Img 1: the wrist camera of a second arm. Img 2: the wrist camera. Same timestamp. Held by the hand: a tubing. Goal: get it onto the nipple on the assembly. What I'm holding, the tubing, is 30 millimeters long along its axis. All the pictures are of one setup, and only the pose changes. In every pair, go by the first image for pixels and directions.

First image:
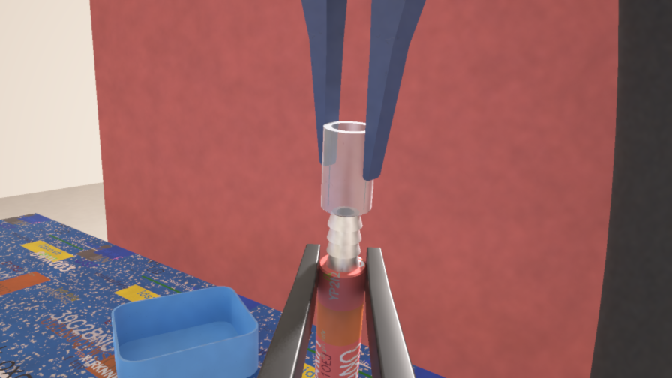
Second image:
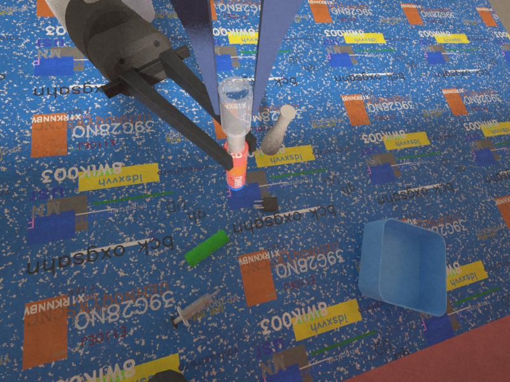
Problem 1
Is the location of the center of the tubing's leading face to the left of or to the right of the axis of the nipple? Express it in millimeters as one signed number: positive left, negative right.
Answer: 0.0
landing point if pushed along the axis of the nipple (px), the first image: x=345, y=211
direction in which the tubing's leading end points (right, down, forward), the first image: [-0.04, 0.93, 0.35]

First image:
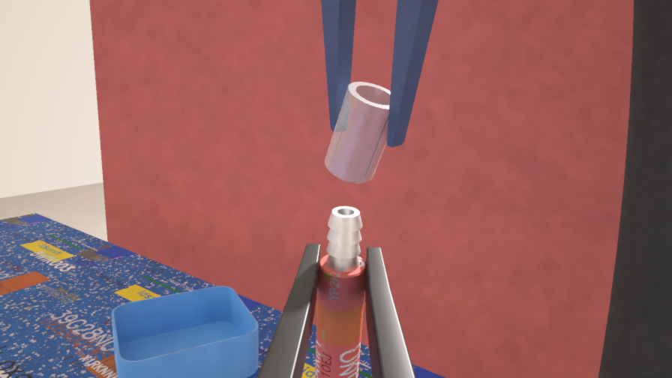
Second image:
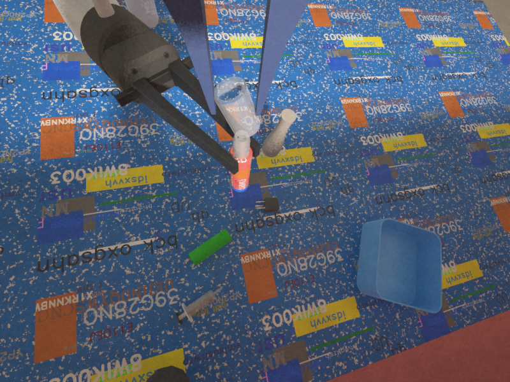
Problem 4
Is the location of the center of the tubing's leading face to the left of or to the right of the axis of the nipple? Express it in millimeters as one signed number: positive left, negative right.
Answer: -0.3
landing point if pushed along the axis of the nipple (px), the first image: x=346, y=207
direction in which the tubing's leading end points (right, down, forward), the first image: [-0.27, 0.78, 0.56]

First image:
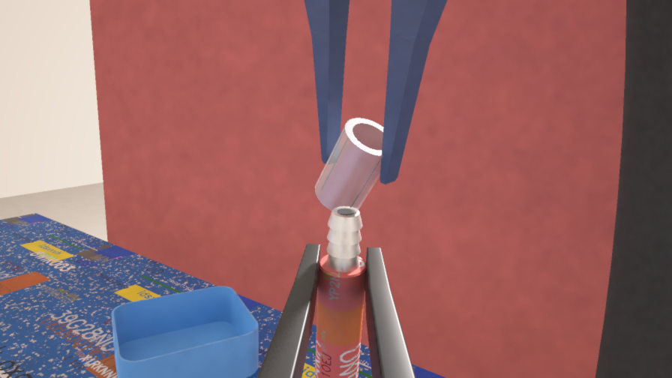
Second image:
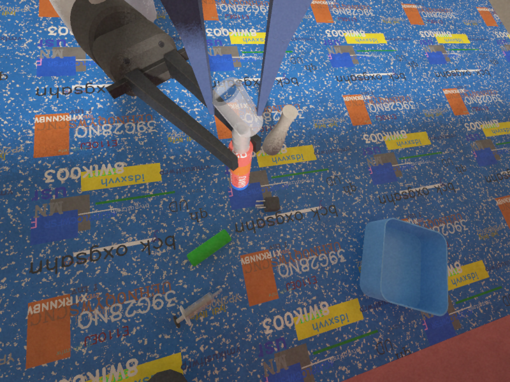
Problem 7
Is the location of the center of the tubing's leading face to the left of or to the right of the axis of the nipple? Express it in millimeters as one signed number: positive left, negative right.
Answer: +3.2
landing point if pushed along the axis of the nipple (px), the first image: x=337, y=206
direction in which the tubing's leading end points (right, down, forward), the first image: [-0.37, 0.67, 0.64]

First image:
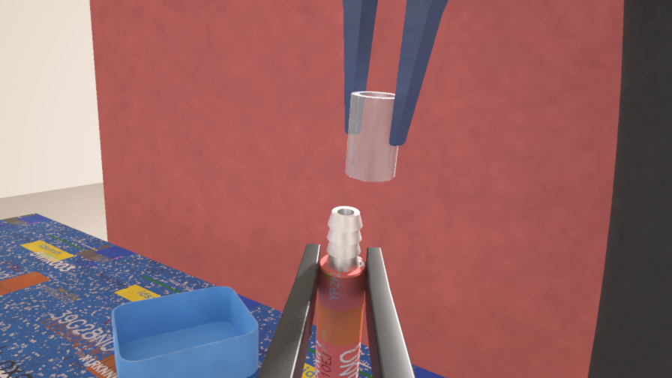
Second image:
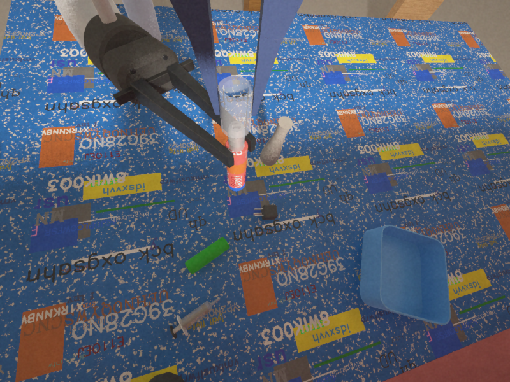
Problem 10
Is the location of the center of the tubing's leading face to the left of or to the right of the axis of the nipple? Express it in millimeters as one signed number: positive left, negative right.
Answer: -8.0
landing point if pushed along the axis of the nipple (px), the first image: x=367, y=204
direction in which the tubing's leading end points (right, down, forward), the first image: [-0.06, 0.94, 0.33]
